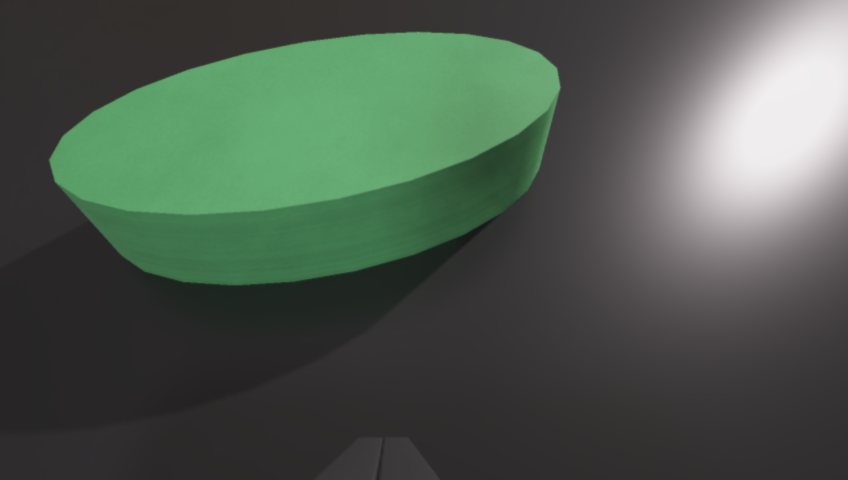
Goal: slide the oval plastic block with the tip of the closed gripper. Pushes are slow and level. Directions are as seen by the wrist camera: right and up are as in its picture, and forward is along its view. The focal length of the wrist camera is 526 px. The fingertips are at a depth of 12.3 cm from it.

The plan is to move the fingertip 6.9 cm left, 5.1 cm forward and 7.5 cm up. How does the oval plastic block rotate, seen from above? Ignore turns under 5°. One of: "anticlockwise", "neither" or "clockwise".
clockwise
